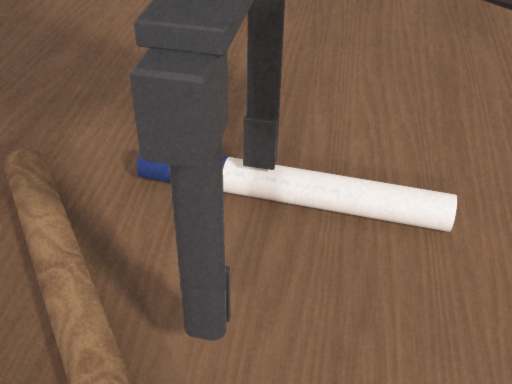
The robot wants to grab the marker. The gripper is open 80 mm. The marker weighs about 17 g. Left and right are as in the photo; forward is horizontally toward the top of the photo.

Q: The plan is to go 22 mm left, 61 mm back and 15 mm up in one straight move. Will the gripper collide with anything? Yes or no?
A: No
